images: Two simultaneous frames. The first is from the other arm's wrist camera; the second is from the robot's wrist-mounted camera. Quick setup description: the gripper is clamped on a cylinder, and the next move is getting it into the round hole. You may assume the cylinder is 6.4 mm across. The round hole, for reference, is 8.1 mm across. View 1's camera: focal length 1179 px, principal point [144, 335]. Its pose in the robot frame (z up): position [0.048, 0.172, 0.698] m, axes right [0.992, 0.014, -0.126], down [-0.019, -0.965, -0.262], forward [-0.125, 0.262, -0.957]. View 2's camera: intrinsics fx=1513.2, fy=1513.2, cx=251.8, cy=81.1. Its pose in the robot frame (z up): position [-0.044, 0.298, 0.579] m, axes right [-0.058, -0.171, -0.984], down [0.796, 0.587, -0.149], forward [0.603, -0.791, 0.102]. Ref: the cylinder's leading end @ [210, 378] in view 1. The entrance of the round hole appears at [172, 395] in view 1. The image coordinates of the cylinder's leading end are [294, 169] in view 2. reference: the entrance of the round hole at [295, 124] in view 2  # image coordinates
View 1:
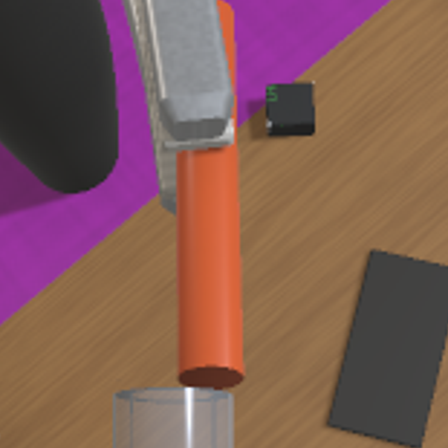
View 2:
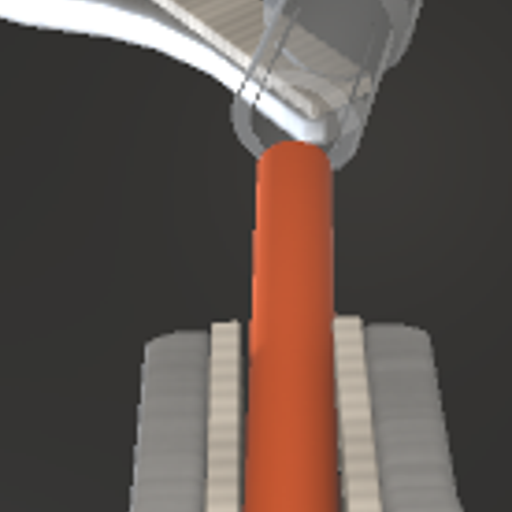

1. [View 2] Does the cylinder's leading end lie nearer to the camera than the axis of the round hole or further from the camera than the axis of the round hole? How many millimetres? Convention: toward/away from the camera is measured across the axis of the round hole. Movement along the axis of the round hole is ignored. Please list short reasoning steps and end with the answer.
View 2: leading end at [294, 169], round hole at [295, 124]
View 1: leading end at [210, 378], round hole at [172, 395]
Let g be the gap along the axis, d the offset away from view 2's camera, and s the offset to the right in view 2
s ≈ 1.3 mm
In view 2 it looks 3.7 mm out along the axis: 0.64 g + 0.77 d - 0.01 s = 3.7
In view 1 it looks 1.6 mm out along the axis: 0.99 g + 0.04 d - 0.12 s = 1.6
Solving: g = 1.6 mm, d = 3.5 mm
=> 3.5 mm further
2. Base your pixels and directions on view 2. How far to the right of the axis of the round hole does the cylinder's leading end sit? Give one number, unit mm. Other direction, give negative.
1.3
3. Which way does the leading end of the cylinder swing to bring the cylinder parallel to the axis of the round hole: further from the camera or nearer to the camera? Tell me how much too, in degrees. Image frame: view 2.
4° nearer
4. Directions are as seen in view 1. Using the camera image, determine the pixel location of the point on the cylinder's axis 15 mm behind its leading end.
[208, 240]
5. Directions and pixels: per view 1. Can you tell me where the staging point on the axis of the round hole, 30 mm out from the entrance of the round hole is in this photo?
[172, 99]
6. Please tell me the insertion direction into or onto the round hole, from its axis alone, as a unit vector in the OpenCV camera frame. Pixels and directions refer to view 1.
[0.00, 0.98, -0.18]
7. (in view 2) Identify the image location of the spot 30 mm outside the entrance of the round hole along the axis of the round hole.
[196, 376]
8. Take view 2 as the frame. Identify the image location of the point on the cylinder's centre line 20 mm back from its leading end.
[293, 335]
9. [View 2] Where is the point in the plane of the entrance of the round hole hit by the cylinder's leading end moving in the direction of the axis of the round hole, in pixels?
[298, 157]
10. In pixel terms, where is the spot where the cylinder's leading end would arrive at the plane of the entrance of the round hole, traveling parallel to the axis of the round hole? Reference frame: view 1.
[210, 395]
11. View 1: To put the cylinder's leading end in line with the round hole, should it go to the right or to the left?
left
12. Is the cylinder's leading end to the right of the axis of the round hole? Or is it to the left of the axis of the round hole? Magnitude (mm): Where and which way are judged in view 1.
3.7 mm right
